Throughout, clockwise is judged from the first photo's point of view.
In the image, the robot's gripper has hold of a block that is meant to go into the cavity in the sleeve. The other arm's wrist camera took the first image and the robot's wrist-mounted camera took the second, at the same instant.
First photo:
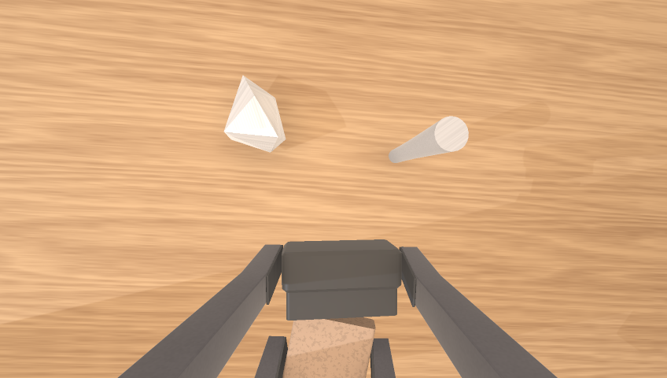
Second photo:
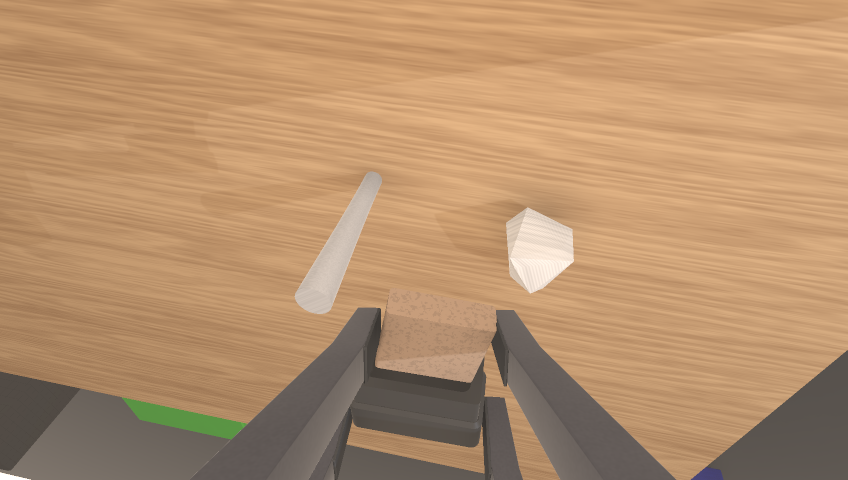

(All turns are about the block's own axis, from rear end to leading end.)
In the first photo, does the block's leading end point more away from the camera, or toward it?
toward

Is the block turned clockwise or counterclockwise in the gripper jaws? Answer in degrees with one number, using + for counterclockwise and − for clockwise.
+2
